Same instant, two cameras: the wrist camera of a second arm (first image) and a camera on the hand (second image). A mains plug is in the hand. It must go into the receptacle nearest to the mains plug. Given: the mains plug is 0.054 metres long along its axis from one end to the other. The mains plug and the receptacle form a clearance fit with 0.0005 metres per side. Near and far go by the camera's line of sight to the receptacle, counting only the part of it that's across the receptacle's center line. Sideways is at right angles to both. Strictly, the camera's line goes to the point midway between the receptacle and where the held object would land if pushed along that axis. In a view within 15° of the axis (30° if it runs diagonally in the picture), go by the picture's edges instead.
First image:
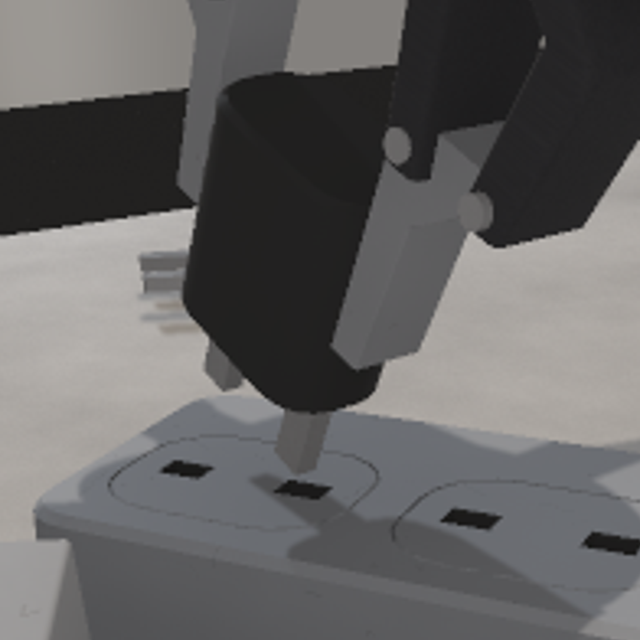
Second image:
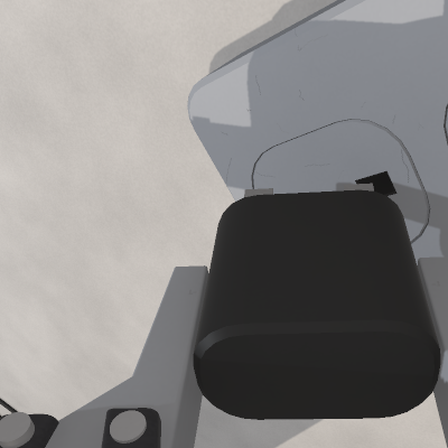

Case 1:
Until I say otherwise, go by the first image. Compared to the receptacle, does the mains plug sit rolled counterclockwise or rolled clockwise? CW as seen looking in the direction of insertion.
clockwise

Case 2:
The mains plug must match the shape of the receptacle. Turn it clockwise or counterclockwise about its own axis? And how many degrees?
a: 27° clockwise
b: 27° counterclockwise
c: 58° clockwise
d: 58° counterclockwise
b

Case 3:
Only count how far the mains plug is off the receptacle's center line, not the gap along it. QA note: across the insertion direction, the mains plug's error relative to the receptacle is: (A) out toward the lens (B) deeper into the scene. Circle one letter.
B

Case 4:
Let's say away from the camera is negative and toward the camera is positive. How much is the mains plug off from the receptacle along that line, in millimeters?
-5.7 mm

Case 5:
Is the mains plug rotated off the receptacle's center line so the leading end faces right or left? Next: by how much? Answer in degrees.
left, 12°

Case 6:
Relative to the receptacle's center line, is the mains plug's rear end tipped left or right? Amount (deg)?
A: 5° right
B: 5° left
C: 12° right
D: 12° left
C

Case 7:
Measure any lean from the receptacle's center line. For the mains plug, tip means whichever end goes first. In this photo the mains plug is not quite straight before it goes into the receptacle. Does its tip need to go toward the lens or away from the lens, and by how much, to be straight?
Toward the lens, 21°

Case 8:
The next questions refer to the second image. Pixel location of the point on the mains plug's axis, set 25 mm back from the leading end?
(310, 261)

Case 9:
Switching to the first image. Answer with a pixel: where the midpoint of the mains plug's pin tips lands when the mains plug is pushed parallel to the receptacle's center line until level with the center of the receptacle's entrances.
(258, 465)

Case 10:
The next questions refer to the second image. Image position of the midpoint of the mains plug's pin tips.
(308, 193)

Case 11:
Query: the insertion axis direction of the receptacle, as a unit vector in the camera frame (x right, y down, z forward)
[0.45, -0.57, 0.69]

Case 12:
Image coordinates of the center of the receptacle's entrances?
(334, 198)

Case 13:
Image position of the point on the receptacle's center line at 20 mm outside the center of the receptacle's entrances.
(301, 244)

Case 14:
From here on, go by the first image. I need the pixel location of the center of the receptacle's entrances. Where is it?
(243, 479)

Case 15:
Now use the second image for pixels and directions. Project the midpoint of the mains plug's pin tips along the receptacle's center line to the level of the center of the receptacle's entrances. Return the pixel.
(321, 176)

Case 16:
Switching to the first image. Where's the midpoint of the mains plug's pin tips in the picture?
(257, 420)

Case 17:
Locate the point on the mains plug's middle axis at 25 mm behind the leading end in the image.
(287, 299)
